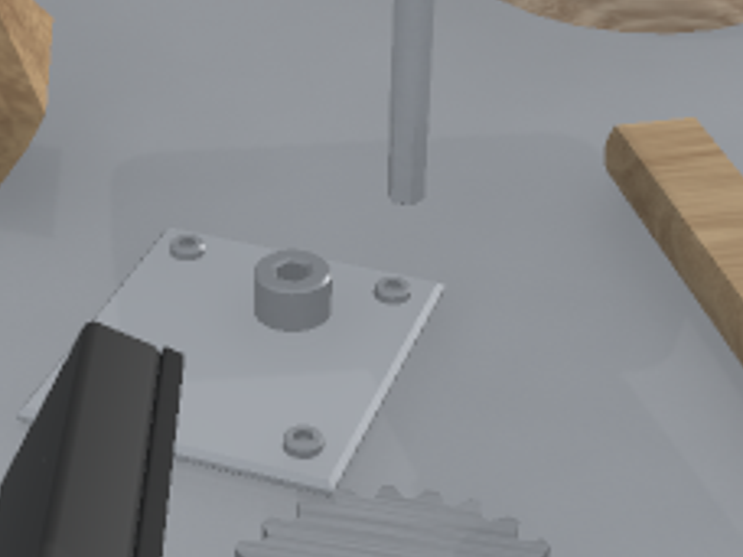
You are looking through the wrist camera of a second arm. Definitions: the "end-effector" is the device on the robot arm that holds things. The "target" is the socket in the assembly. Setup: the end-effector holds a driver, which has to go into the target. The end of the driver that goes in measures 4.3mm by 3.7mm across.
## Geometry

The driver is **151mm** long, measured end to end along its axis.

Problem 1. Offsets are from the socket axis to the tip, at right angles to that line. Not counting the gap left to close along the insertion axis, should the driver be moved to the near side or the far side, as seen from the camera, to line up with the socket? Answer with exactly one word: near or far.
far
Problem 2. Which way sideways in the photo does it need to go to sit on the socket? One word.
left
